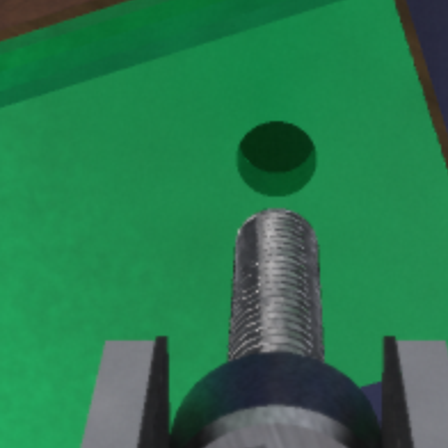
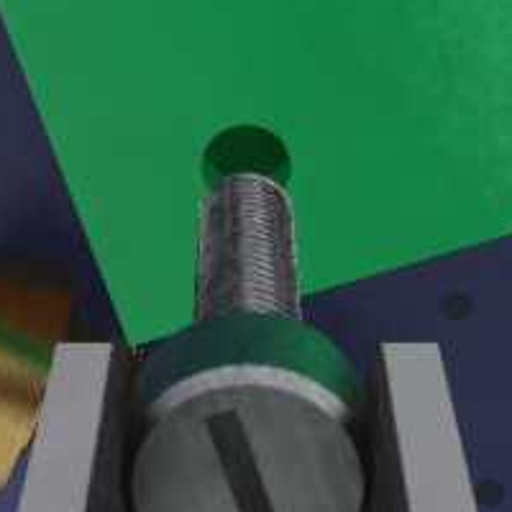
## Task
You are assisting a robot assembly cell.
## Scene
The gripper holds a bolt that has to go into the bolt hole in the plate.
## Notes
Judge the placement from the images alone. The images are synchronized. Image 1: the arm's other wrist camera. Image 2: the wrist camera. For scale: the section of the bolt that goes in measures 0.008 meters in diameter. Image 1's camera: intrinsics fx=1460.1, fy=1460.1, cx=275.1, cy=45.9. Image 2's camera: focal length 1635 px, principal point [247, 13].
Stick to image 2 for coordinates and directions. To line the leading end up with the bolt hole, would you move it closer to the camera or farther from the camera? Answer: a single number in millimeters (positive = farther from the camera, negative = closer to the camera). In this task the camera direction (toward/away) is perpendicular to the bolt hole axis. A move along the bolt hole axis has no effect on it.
2.3

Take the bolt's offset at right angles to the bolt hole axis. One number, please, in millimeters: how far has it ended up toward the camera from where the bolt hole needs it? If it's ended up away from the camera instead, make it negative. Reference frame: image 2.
+2.3 mm

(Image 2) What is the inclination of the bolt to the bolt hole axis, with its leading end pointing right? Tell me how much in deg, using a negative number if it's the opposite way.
0

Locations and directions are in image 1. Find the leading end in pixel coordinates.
[276, 244]

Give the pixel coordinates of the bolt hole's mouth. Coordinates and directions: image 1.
[276, 159]

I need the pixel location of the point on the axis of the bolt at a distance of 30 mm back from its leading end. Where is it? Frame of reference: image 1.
[275, 419]

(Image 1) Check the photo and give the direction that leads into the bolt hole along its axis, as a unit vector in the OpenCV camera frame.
[0.00, -0.29, 0.96]

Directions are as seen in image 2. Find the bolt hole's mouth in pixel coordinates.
[246, 167]

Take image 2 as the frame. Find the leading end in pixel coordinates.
[246, 214]

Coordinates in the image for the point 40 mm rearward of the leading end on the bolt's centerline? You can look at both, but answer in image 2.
[247, 476]

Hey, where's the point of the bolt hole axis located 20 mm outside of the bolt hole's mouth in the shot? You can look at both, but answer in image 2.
[246, 259]

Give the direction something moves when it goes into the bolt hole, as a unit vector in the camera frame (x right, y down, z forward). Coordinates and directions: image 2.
[0.00, -0.29, 0.96]

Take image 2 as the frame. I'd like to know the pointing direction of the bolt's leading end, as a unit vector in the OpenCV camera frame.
[0.00, -0.27, 0.96]

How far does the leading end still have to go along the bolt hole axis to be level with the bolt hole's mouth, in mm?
16.1 mm

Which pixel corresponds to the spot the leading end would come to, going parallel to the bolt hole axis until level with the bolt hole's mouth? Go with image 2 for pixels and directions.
[246, 144]

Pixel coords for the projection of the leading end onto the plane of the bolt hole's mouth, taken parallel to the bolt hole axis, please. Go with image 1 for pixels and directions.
[276, 179]

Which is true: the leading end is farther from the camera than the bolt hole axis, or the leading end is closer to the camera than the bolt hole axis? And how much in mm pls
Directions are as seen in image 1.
Farther, 2.3 mm

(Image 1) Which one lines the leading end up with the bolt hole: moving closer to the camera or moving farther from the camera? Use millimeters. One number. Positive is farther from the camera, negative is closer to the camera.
-2.3
